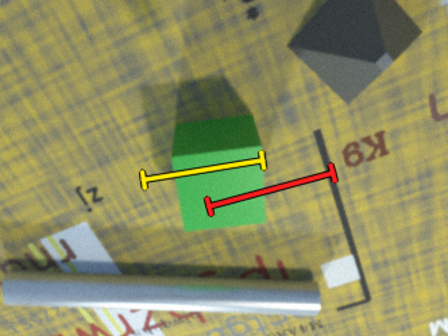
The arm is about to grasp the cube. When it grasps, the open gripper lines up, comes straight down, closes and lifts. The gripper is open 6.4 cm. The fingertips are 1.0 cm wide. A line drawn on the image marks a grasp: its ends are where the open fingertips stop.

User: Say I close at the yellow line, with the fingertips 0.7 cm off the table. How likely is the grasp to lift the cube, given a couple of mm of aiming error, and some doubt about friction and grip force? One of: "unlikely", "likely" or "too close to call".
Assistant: likely
